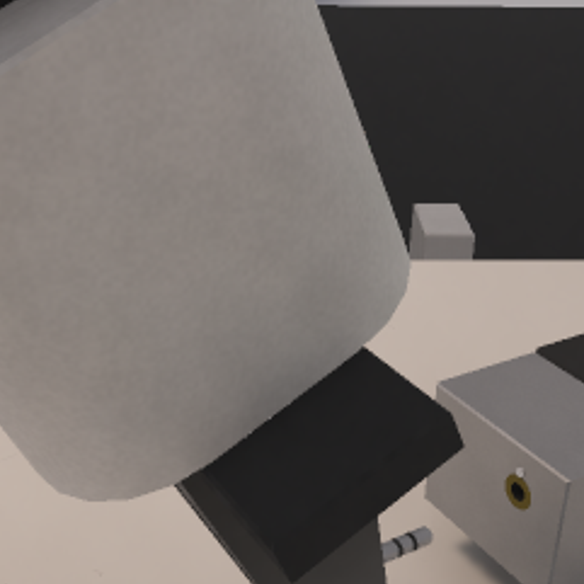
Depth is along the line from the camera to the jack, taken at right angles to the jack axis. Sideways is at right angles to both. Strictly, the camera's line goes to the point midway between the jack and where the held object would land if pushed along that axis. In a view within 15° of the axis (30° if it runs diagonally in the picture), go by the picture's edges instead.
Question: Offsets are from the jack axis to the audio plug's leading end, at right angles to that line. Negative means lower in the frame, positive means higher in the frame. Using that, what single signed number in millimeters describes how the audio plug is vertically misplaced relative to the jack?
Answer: -1.4 mm
